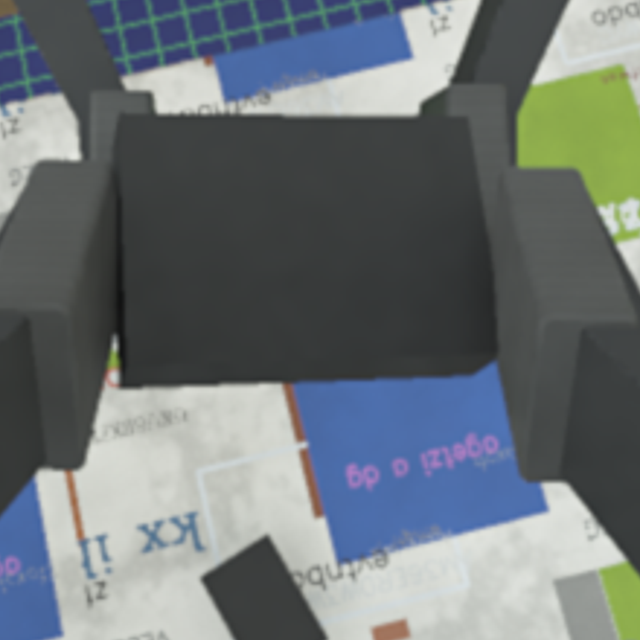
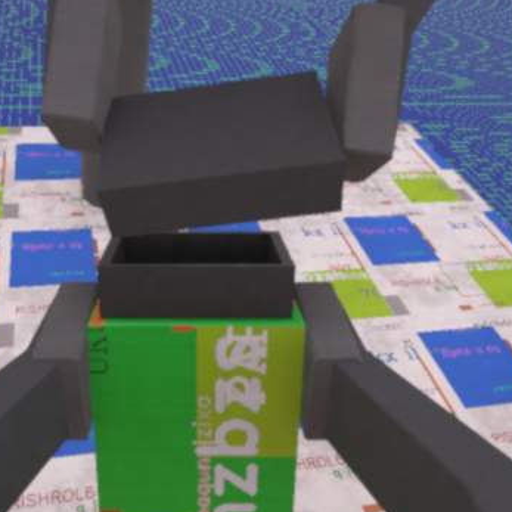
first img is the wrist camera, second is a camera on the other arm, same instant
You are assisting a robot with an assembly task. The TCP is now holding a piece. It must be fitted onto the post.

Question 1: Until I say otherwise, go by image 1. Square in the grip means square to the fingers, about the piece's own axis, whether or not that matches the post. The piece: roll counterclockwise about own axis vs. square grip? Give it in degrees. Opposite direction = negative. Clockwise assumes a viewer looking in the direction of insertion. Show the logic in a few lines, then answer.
Across its leading end, its midline runs from [114, 266] to [453, 261]
Square in the fingers, that would run from [114, 248] to [455, 278]
So it's rolled about 6° counterclockwise
Answer: 6
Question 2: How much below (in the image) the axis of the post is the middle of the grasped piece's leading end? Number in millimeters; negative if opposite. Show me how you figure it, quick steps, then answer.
Leading end at [289, 264], post at [313, 263]
Gap along the axis ≈ 17.1 mm
Pushed straight on, it lands at [277, 242]
Its miss has a component of 21.3 px up in the image
Scale that way ≈ 6.8 px/mm
Offset = 21.3 / 6.8 = 3.1 mm
Answer: -3.1
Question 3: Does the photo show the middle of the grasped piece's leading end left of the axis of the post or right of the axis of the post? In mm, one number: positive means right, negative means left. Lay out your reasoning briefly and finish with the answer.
Leading end at [289, 264], post at [313, 263]
Gap along the axis ≈ 17.1 mm
Pushed straight on, it lands at [277, 242]
Its miss has a component of 35.9 px left
Scale that way ≈ 6.83 px/mm
Offset = 35.9 / 6.83 = 5.3 mm
Answer: -5.3
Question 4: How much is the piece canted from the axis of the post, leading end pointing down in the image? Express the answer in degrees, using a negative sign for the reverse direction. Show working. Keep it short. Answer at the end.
Leading end at [289, 264]
10 mm back along its center line: [305, 238]
If it were straight, that would be at [296, 278]
The difference has a component of 38.3 px up in the image
At about 8.03 px/mm, that's 38.3 / 8.03 = 4.8 mm
Its back end leans asin(4.8 / 10) = 29° that way, so its leading end points down in the image
Answer: 29
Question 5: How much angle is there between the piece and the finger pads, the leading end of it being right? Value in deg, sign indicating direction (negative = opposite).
-12
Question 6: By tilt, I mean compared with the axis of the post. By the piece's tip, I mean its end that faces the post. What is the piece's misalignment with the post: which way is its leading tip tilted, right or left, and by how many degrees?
Left, 7 degrees
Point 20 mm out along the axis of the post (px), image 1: [331, 291]
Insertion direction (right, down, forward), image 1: [-0.07, -0.06, 1.00]
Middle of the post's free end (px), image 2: [196, 247]
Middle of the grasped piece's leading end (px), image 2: [220, 175]
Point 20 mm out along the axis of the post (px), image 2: [196, 159]
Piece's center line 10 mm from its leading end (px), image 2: [215, 137]
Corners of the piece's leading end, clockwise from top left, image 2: [120, 145], [315, 120], [341, 212], [111, 239]
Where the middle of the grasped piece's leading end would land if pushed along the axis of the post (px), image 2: [219, 251]
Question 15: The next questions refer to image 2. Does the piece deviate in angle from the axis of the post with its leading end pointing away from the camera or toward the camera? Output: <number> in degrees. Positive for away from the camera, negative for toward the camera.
29
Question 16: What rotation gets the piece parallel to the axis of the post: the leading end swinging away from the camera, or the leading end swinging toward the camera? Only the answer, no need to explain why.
Toward
